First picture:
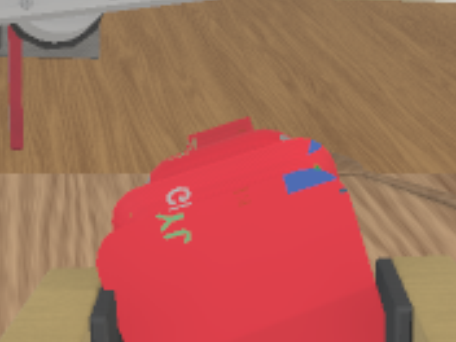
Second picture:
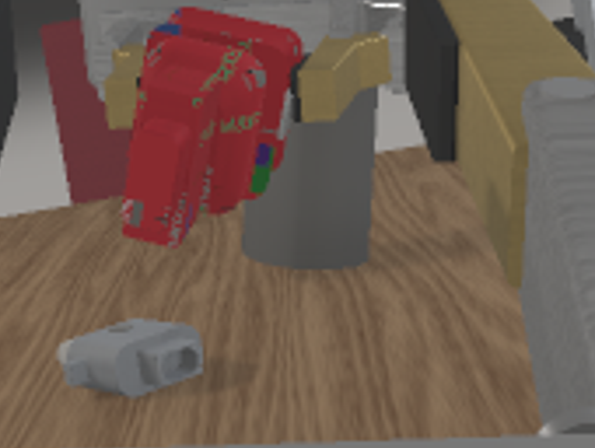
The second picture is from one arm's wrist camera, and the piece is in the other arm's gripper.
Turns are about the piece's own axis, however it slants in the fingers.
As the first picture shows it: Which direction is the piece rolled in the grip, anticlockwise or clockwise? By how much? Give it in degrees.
15.7° anticlockwise
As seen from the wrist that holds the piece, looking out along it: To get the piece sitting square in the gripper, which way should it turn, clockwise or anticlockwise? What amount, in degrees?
15.7° clockwise
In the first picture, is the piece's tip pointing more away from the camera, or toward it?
away
